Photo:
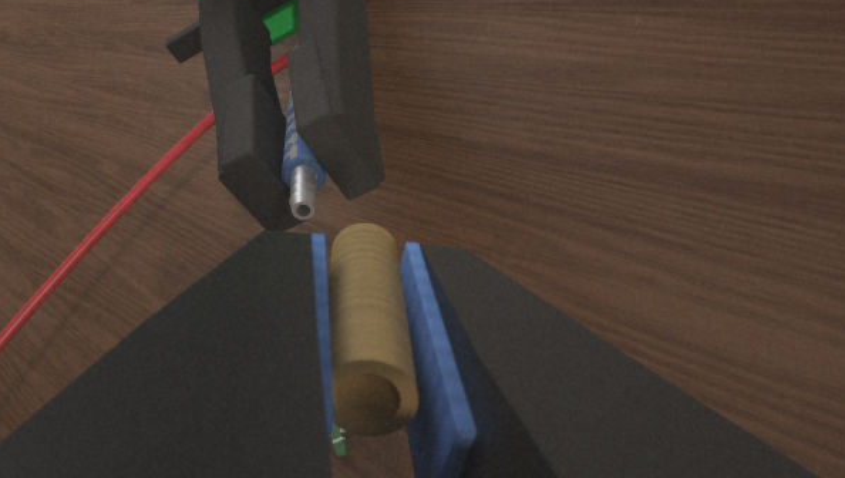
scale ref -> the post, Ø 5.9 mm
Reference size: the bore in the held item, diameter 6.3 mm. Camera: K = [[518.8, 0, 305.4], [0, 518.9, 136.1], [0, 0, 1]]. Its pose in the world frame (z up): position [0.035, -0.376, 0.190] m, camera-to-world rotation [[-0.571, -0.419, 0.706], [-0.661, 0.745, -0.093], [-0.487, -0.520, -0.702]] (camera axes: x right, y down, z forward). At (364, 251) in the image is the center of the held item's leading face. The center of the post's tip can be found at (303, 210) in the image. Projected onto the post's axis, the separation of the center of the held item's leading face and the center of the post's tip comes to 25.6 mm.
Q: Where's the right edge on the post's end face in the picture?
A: (314, 210)

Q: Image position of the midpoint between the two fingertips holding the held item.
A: (357, 279)

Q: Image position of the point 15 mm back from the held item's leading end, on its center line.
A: (366, 318)

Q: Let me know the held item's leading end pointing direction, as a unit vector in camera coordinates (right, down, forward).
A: [0.09, -0.33, 0.94]

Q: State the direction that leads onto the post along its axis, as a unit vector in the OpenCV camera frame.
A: [0.01, -0.46, 0.89]

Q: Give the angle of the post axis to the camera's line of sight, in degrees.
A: 36

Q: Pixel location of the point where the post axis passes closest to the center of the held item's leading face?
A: (301, 307)

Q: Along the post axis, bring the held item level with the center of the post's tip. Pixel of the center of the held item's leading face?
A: (352, 162)

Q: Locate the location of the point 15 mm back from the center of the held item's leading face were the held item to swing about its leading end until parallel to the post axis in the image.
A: (376, 333)

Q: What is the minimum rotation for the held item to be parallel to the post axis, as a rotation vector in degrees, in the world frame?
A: [-5, -8, 0]

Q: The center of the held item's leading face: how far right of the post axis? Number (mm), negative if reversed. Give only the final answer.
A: +10.0

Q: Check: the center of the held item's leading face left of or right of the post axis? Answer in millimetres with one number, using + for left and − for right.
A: -10.0

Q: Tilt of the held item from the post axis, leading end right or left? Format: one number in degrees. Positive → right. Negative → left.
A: +4

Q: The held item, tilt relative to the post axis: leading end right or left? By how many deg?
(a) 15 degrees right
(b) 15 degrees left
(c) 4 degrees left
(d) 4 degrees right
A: d

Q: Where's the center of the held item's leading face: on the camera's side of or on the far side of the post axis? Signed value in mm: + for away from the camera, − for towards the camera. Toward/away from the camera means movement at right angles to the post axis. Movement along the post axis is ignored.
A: -10.6

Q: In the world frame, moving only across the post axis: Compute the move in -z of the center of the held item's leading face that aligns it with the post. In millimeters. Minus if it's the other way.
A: +4.3

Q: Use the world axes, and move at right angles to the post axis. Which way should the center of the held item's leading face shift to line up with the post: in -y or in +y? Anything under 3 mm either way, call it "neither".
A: +y

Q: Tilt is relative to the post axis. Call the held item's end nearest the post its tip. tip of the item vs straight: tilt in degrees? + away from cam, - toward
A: +9°

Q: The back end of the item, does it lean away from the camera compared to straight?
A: No

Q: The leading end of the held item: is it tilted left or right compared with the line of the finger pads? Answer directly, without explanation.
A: Right
